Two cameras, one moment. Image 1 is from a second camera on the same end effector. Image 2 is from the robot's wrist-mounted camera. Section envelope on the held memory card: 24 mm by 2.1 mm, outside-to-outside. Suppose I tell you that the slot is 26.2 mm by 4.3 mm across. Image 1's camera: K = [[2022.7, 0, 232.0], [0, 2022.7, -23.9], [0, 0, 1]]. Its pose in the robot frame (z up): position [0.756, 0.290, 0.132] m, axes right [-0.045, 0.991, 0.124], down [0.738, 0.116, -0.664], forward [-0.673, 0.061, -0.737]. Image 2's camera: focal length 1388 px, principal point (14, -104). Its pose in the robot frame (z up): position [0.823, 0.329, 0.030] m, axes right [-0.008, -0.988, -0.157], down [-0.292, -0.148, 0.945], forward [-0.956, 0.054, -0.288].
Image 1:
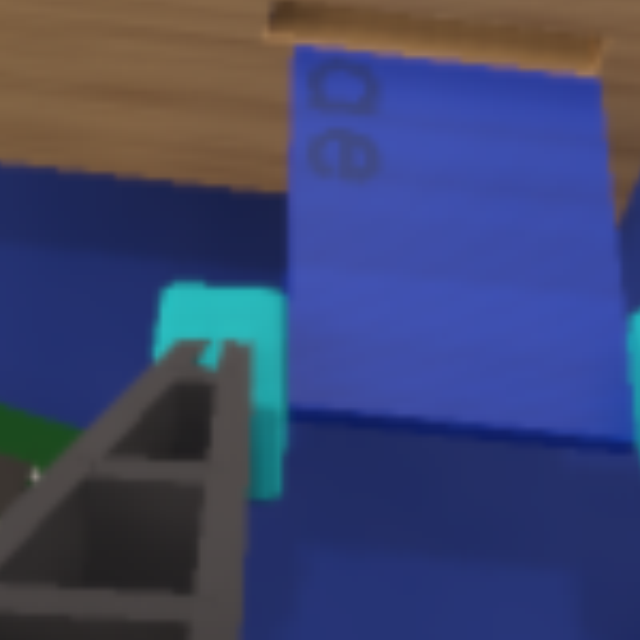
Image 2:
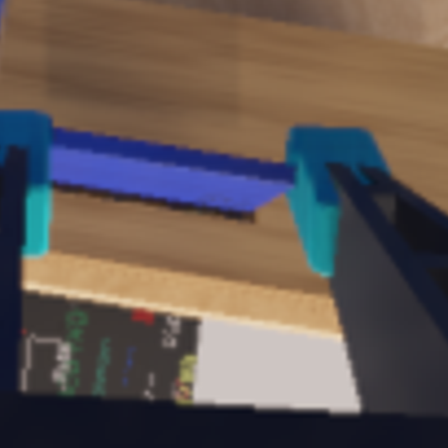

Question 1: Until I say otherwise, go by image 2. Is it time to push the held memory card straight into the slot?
Yes. It's lined up and straight, so guide it straight in.
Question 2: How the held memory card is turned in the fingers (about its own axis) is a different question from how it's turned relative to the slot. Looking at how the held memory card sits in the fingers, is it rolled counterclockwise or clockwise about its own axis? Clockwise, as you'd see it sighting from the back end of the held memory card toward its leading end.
clockwise
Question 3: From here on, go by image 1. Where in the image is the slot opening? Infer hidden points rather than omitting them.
(436, 39)
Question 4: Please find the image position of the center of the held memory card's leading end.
(445, 67)
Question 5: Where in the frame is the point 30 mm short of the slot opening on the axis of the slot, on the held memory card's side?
(446, 366)
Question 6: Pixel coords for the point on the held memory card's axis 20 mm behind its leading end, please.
(454, 282)
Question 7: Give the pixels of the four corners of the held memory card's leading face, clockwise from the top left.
(295, 42), (599, 75), (592, 92), (291, 59)
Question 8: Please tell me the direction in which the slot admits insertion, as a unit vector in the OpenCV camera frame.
[0.04, -0.74, 0.67]
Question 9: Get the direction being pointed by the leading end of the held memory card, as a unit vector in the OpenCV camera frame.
[0.04, -0.74, 0.67]
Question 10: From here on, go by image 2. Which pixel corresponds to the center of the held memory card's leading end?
(148, 186)
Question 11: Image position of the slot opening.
(150, 185)
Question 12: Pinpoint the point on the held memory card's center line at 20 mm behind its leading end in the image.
(163, 169)
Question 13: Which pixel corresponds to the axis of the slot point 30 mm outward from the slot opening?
(176, 157)
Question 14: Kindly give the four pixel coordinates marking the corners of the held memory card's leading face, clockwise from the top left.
(50, 162), (249, 194), (247, 211), (47, 179)
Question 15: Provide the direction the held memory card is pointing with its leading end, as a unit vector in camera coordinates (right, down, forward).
[0.01, 0.29, 0.96]
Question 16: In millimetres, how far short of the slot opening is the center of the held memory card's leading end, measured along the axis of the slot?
3 mm
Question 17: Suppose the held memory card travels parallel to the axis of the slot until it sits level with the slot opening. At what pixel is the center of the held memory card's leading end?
(146, 189)
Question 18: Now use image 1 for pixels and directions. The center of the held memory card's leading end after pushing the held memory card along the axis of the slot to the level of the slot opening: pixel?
(444, 35)
